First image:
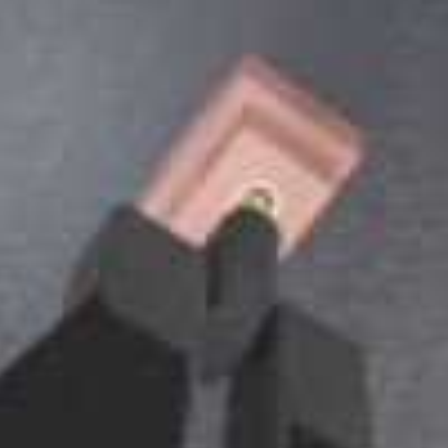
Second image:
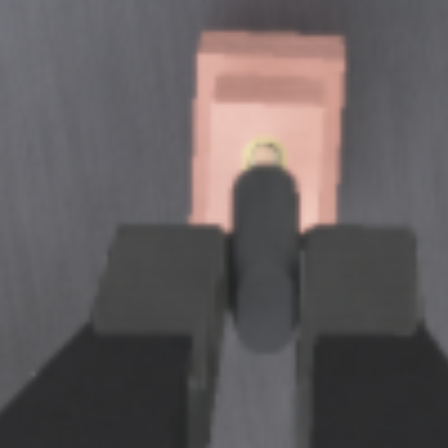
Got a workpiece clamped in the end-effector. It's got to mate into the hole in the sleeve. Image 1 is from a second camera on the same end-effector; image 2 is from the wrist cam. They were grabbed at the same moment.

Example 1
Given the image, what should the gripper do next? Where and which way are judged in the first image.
Twist the workpiece 2.3° clockwise, as seen from its tail end. Then guide it straight in.
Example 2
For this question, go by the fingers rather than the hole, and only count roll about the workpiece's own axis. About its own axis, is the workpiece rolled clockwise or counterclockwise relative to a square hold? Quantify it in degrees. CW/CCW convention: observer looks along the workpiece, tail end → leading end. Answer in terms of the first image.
0.0°
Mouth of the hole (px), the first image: (240, 223)
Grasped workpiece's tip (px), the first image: (238, 226)
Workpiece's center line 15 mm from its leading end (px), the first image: (226, 291)
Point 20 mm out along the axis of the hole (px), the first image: (230, 317)
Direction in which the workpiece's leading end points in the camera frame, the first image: [0.02, -0.20, 0.98]
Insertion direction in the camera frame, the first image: [-0.01, -0.22, 0.98]
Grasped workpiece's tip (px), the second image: (264, 184)
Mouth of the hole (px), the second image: (263, 184)
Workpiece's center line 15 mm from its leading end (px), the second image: (265, 253)
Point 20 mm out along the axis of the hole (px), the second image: (256, 279)
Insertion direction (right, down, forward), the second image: [-0.03, -0.23, 0.97]
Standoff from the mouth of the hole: 0.4 mm
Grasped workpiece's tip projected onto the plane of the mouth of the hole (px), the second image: (264, 182)
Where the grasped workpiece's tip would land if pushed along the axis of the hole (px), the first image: (238, 224)
